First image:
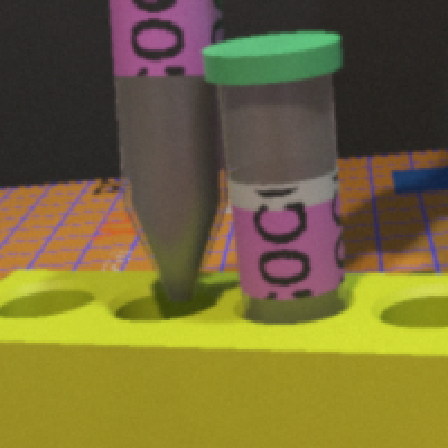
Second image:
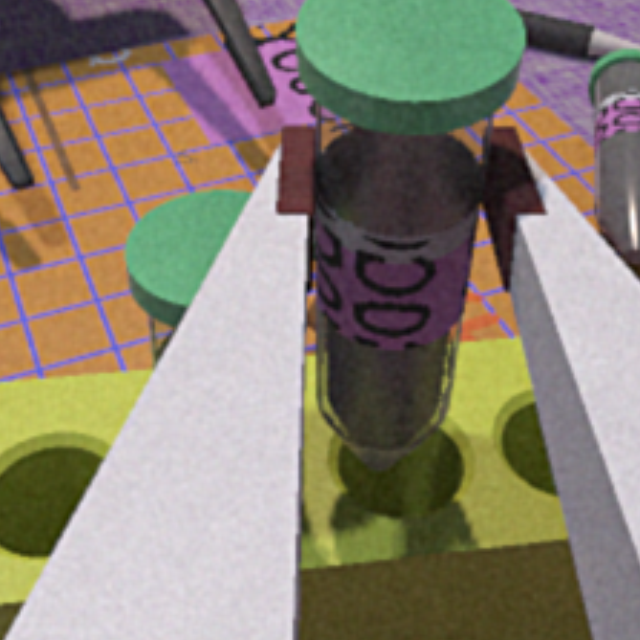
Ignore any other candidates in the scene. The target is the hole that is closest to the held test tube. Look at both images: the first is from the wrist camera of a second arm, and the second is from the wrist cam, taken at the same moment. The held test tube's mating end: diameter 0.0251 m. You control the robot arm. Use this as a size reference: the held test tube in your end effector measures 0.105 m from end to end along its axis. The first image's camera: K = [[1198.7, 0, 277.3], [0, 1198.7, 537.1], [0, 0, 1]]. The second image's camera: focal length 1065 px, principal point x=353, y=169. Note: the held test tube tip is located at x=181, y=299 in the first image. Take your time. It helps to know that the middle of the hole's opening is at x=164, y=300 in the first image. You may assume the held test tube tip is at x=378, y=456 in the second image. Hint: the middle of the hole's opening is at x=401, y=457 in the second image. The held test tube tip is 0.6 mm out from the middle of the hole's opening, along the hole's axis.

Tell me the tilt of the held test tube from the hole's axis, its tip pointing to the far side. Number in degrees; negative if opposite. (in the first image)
-6
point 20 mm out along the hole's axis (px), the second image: x=407, y=388
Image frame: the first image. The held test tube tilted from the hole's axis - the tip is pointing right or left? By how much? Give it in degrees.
5 deg left
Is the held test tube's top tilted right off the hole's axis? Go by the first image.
yes
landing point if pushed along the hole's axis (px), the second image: x=378, y=458
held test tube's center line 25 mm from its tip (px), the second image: x=383, y=383
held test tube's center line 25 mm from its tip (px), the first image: x=175, y=195
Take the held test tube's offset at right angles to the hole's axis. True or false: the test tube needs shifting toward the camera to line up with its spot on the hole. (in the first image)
False
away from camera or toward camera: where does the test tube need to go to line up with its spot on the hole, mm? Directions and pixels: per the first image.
away from camera, 2 mm
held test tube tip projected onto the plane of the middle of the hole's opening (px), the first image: x=181, y=301
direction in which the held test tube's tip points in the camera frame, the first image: [0.02, 0.92, 0.39]
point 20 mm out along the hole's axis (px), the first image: x=153, y=221
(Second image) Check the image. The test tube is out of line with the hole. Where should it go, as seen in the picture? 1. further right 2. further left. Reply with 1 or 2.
1
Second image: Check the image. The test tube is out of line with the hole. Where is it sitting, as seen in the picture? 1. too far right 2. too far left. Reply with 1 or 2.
2
